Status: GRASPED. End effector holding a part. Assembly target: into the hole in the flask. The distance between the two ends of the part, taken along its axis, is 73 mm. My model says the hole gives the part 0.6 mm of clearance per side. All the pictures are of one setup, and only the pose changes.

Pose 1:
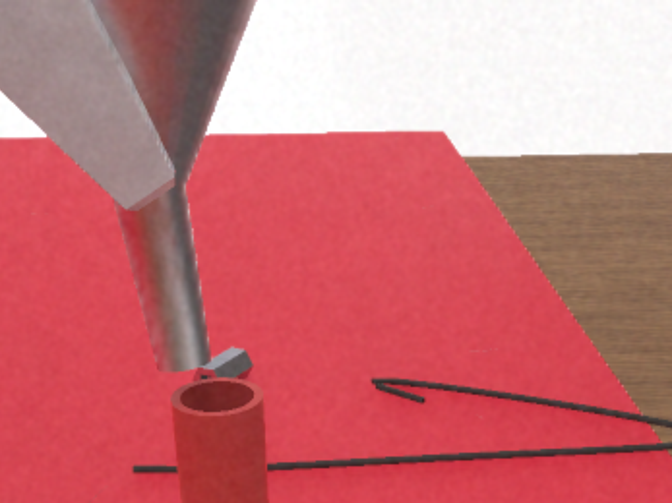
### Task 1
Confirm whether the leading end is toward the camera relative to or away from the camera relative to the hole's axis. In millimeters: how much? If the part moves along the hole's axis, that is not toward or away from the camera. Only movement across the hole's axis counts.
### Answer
2.1 mm away
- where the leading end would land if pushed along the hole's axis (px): (187, 393)

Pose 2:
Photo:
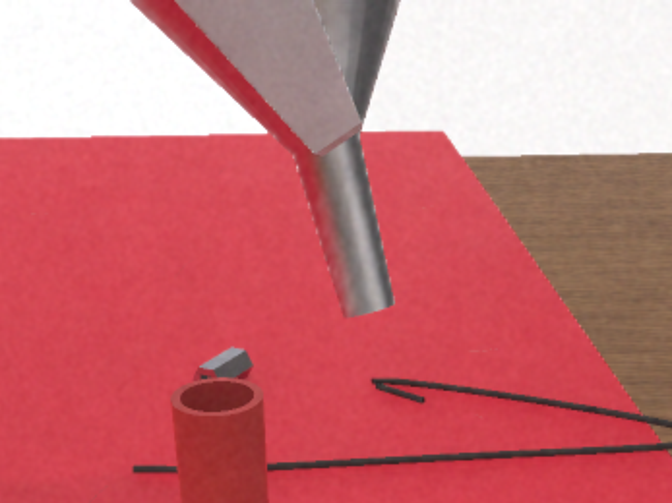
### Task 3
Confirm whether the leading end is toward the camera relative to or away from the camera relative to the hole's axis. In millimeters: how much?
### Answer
10.4 mm away
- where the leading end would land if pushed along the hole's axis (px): (368, 369)

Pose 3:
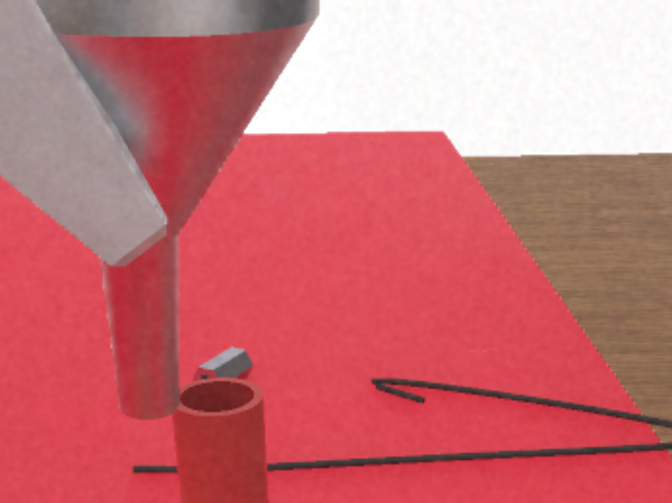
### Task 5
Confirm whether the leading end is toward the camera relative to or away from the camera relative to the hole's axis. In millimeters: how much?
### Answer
9.6 mm toward
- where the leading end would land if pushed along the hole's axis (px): (151, 424)

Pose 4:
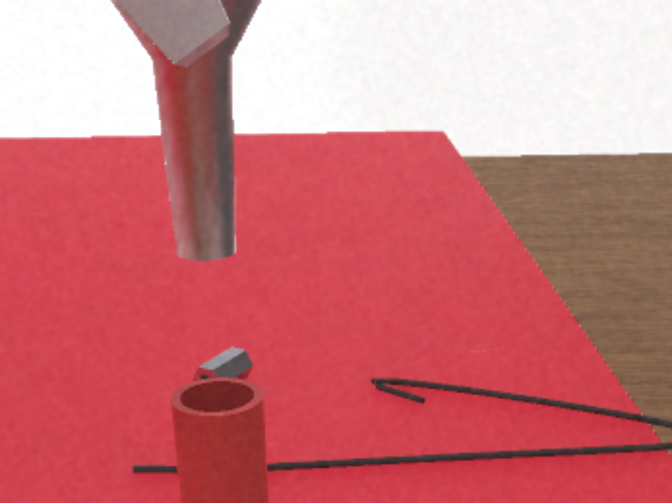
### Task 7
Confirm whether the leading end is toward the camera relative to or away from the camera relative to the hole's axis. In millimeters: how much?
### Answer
0.0 mm
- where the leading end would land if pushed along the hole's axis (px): (217, 396)

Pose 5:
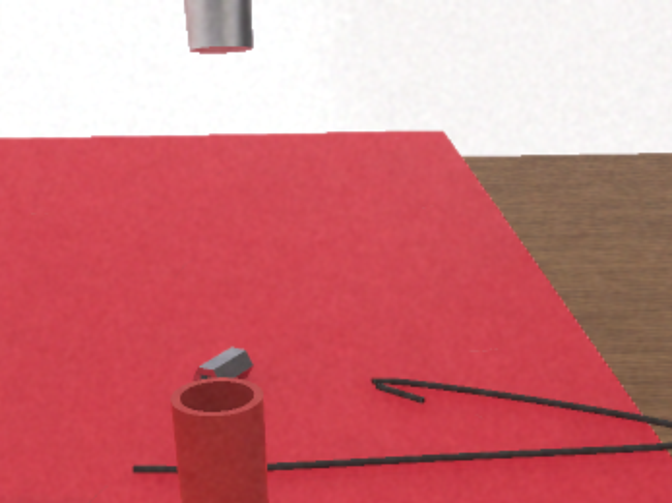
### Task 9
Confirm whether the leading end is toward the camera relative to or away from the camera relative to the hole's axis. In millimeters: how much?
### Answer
0.4 mm away
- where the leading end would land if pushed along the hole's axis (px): (241, 393)

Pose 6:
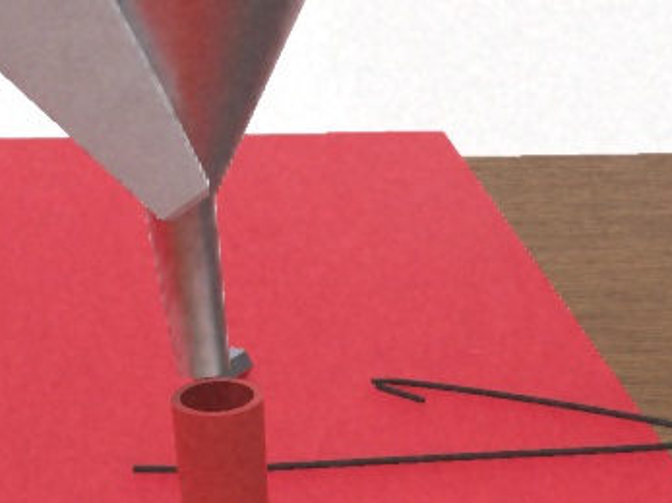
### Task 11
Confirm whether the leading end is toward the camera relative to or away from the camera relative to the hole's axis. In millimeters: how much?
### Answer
3.7 mm away
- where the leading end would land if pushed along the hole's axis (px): (205, 388)
